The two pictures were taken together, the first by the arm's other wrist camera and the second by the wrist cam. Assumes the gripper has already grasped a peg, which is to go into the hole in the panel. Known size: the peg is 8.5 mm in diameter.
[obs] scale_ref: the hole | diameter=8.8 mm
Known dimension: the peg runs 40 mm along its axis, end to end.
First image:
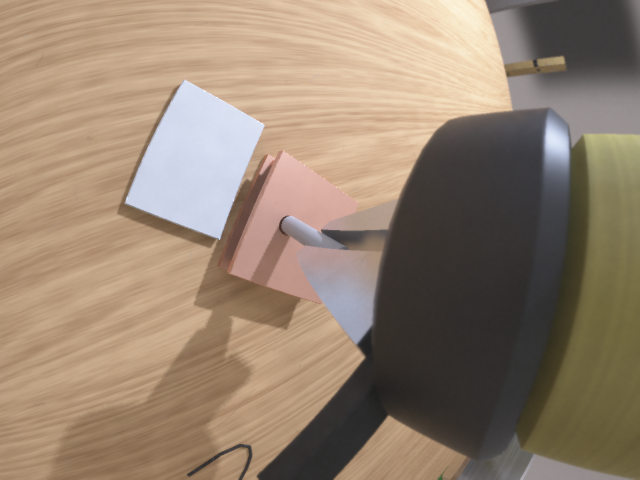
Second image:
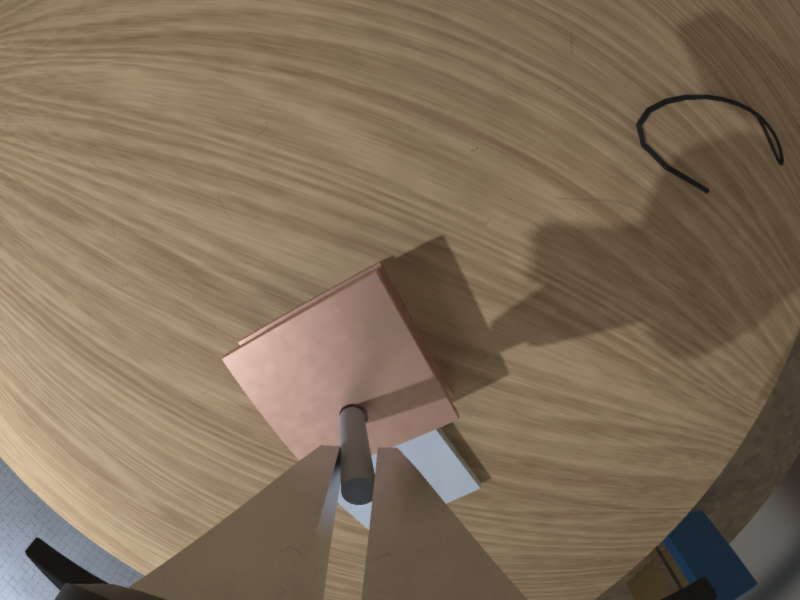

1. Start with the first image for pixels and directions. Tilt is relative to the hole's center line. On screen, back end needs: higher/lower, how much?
Higher, 13°

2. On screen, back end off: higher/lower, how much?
Lower, 13°

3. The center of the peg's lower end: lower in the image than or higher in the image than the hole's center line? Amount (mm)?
Higher, 0.7 mm

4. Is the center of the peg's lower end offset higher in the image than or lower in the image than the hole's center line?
Higher

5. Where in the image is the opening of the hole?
(287, 225)

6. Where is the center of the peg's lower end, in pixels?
(289, 224)

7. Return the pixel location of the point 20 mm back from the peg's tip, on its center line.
(312, 238)

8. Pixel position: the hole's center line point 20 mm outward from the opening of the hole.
(312, 229)

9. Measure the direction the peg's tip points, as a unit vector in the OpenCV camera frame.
[-0.57, -0.30, 0.76]

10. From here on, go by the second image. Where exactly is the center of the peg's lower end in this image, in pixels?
(352, 418)

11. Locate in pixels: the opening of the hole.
(353, 415)

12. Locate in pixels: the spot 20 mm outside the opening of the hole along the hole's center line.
(346, 453)

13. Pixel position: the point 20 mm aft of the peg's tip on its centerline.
(354, 448)

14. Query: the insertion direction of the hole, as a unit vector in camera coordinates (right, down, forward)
[0.00, -0.27, 0.96]

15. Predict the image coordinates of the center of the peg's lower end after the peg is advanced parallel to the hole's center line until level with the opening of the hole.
(352, 416)

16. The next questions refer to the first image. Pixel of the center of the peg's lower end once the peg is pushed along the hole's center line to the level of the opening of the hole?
(288, 224)
